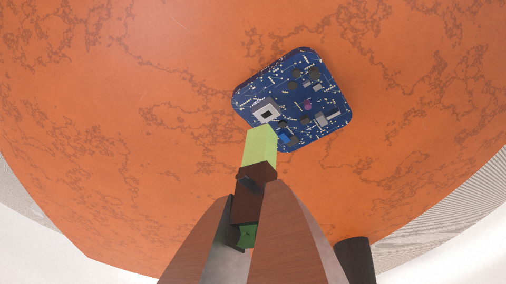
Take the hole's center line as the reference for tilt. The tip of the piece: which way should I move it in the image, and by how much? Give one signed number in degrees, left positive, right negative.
5°
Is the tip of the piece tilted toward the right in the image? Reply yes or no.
yes
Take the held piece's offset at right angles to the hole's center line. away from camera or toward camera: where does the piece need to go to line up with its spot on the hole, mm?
away from camera, 3.8 mm
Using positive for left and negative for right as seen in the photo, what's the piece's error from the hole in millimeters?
+2.0 mm
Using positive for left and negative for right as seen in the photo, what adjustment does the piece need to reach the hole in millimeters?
-2.0 mm
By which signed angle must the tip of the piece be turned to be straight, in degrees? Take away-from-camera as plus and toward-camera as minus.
+3°
